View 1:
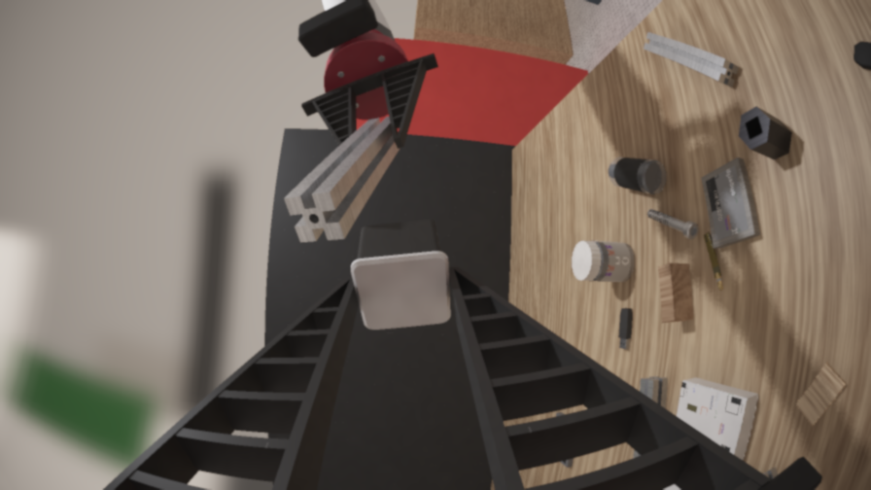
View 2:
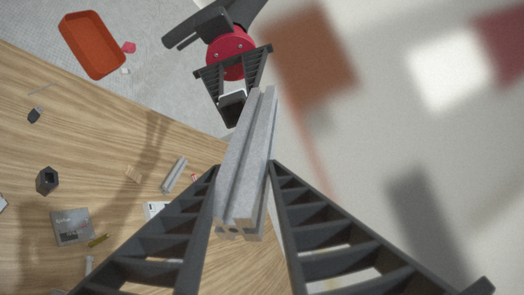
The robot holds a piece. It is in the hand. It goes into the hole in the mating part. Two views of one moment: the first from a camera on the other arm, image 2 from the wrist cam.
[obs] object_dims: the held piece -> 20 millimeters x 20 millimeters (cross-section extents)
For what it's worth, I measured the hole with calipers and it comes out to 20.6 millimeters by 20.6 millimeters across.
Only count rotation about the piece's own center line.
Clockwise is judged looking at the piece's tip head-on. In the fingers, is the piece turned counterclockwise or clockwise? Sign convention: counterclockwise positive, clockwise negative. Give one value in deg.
-9

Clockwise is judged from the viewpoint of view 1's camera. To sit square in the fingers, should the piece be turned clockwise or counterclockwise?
counterclockwise

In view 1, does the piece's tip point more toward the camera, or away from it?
toward

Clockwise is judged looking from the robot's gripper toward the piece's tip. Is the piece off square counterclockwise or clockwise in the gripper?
counterclockwise

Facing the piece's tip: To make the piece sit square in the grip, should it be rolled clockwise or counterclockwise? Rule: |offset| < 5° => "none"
counterclockwise
